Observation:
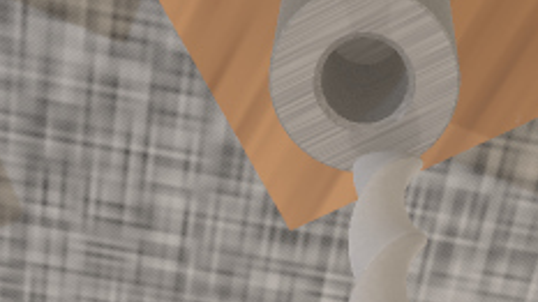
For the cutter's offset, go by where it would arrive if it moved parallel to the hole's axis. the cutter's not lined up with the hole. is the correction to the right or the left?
to the left
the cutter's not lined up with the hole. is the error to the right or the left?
to the right
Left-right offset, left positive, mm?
-3.3 mm
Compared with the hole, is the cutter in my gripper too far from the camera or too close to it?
It's too far from the camera.
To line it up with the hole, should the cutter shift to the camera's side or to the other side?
the camera's side
